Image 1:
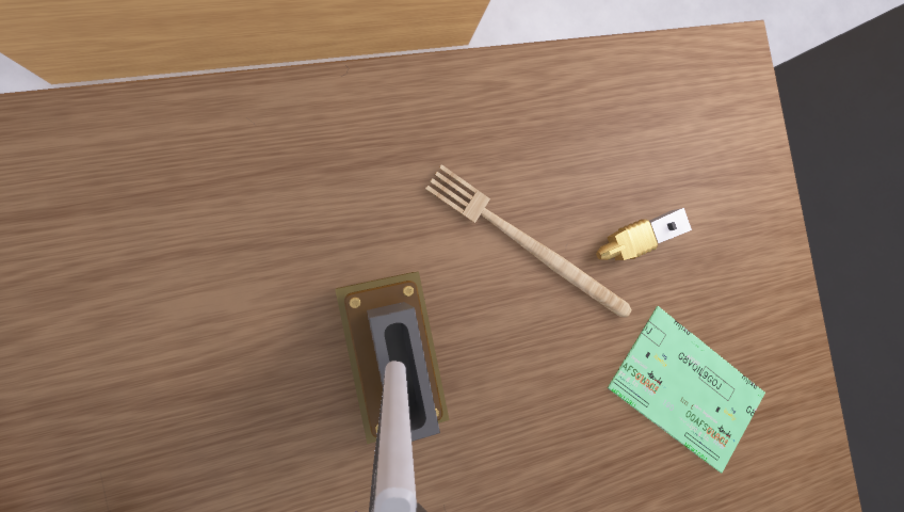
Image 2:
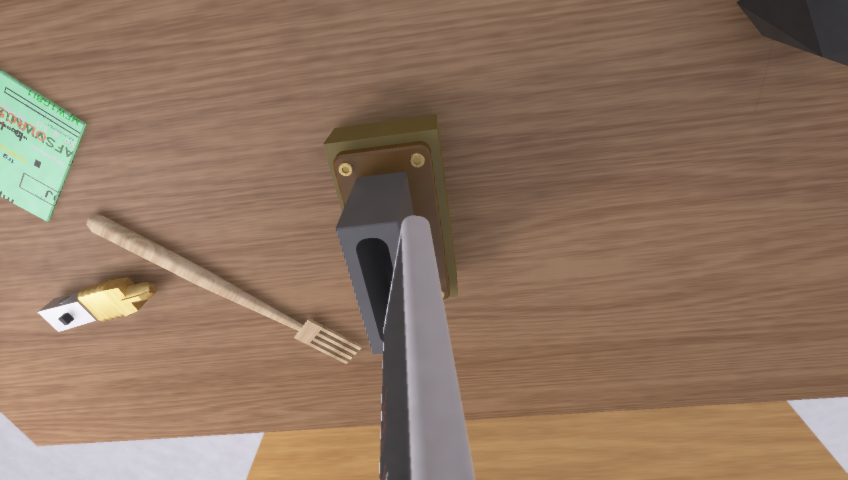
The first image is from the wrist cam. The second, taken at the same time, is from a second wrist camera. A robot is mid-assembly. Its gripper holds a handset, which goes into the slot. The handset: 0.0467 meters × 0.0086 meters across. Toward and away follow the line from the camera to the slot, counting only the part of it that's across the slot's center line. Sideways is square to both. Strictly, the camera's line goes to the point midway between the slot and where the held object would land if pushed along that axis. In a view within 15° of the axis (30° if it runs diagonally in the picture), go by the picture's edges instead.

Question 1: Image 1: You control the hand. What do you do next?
Swing the handset's tail end 6 degrees right and 2 degrees closer to the camera, pivoting on its tip. Roll it 19 degrees counterclockwise, as seen from its tail end. Shift the handset 12.0 mm right and 10.6 mm closer to the camera. Then push it straight in.
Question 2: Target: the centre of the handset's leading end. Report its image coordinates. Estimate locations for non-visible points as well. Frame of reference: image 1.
[389, 414]
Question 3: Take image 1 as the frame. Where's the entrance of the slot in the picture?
[405, 376]
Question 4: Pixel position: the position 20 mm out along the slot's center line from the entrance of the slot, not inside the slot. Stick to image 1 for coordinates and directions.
[411, 387]
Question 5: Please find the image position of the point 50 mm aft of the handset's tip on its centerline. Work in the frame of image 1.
[387, 474]
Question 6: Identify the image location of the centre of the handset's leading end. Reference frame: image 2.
[405, 278]
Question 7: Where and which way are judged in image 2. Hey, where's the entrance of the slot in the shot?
[383, 295]
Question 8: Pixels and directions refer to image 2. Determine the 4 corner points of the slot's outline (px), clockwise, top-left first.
[353, 239], [386, 236], [409, 343], [381, 345]
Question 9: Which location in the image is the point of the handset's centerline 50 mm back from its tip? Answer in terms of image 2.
[411, 403]
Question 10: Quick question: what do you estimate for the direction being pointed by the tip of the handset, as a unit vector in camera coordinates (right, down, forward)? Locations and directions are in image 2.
[-0.07, -0.47, 0.88]
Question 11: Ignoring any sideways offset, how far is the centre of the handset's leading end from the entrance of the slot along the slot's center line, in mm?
7.3 mm
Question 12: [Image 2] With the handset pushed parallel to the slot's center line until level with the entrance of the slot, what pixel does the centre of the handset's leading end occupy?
[406, 265]
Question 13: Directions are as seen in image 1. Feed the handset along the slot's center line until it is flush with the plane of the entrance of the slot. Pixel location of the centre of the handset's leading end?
[388, 408]
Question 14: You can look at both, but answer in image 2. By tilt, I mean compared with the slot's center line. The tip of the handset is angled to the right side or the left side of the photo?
It is angled to the left side.
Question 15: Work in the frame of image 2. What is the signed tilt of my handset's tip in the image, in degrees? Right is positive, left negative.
-5°
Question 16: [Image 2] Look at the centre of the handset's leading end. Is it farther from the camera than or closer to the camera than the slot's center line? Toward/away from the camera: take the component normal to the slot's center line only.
closer
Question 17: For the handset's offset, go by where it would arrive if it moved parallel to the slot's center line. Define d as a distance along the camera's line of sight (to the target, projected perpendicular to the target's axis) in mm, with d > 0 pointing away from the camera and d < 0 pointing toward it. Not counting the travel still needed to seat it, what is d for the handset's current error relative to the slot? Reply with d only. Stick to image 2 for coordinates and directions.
-14.6
